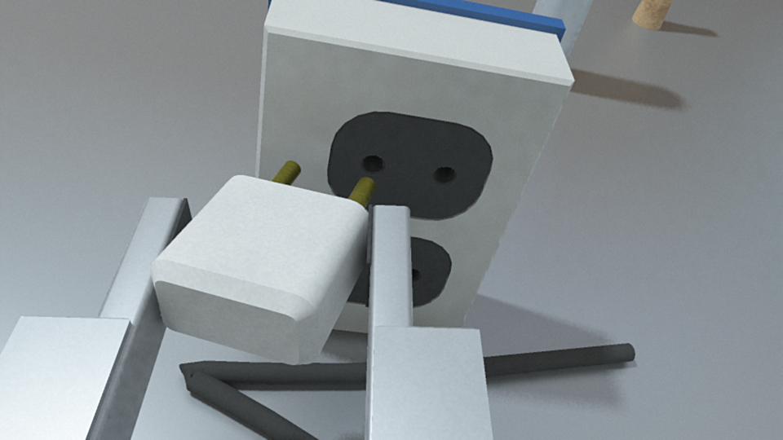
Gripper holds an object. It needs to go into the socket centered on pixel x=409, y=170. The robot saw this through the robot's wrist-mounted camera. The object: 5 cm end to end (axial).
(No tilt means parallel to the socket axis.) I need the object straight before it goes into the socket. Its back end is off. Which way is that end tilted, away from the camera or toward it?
Toward the camera.
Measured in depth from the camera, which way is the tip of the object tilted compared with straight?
Away from the camera
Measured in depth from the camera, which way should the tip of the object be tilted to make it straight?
Toward the camera
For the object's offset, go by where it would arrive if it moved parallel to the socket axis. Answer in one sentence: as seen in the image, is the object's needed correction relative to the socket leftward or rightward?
Its needed correction is rightward.
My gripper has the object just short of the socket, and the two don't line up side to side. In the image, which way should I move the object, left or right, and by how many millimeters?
Right, 19.5 mm
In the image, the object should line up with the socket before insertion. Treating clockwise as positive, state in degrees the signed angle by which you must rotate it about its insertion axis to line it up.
+8.4°
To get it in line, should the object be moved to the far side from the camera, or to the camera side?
To the far side from the camera, 6.4 mm.
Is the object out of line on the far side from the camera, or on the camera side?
On the camera side, 6.4 mm.
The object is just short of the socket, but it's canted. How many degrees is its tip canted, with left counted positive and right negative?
-17.0°
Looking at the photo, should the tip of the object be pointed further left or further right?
It should be pointed further left.
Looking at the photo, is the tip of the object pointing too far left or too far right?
It's pointing too far right.
